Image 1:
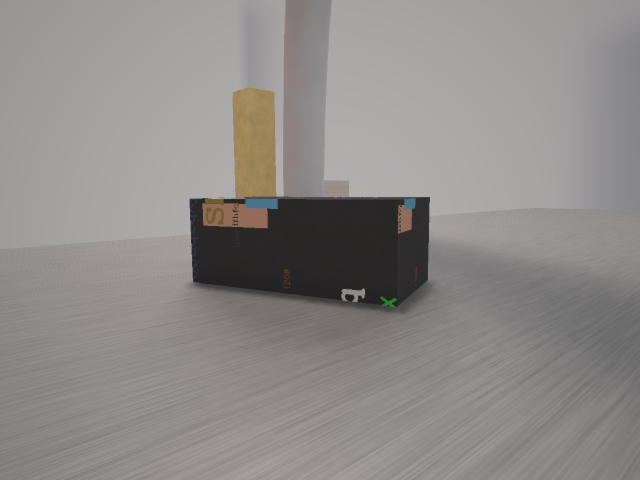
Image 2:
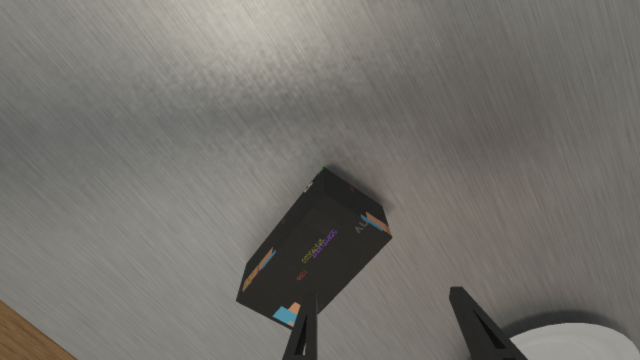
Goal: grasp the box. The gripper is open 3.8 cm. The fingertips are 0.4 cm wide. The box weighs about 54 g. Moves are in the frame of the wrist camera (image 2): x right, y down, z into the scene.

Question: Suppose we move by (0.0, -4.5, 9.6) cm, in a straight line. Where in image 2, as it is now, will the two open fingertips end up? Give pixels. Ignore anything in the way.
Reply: (317, 159) and (386, 156)

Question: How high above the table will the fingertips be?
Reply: 4.3 cm

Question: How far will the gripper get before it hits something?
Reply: All the way

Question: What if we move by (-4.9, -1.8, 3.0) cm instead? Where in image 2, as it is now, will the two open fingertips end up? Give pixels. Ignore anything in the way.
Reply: (186, 222) and (288, 218)

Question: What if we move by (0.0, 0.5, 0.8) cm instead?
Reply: (317, 304) and (440, 300)
